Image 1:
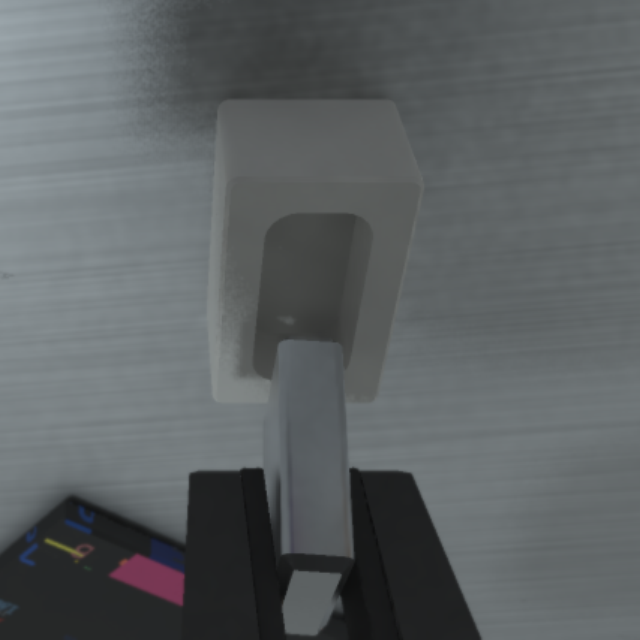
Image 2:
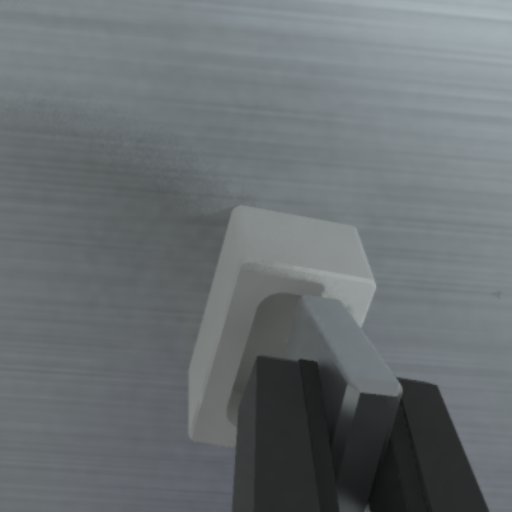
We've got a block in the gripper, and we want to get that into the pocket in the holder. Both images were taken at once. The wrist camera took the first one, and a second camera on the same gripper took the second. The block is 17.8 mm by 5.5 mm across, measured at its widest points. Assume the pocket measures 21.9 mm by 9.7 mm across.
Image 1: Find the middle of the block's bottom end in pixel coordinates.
(299, 381)
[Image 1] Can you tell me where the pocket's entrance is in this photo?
(309, 303)
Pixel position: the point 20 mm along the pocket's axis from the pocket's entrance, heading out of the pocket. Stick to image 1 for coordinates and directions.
(342, 481)
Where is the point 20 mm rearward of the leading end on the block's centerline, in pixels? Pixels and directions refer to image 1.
(305, 600)
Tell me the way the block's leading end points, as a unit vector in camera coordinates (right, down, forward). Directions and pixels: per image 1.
[0.07, -0.78, 0.62]
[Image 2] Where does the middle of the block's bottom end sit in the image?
(302, 363)
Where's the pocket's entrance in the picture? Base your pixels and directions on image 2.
(278, 366)
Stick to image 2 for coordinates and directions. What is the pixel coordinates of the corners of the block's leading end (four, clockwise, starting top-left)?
(303, 299), (332, 303), (302, 425), (273, 422)
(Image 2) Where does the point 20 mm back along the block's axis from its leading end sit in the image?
(356, 467)
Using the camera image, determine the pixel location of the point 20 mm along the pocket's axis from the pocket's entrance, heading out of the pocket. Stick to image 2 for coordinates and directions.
(298, 495)
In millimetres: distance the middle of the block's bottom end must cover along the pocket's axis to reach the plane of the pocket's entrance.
5.1 mm
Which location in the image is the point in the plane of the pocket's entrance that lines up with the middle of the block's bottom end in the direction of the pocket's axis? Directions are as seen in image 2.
(297, 335)
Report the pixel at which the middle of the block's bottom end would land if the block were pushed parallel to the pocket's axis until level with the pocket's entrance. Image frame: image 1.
(293, 341)
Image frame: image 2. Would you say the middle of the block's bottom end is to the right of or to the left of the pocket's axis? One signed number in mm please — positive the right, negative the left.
2.9
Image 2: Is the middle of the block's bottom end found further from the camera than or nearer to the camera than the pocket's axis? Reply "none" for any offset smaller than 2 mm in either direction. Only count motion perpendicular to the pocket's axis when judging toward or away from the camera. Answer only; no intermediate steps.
nearer
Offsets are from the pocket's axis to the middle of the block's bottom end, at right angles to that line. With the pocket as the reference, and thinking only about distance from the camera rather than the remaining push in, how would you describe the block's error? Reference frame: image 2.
Closer to the camera than the target
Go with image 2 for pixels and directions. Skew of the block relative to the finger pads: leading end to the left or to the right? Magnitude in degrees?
left, 4°
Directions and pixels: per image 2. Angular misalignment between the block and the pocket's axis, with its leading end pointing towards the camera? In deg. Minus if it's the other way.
-10
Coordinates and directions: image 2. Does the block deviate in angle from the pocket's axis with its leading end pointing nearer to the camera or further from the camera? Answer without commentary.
further
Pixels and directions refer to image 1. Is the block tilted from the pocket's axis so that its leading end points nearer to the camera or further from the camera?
nearer
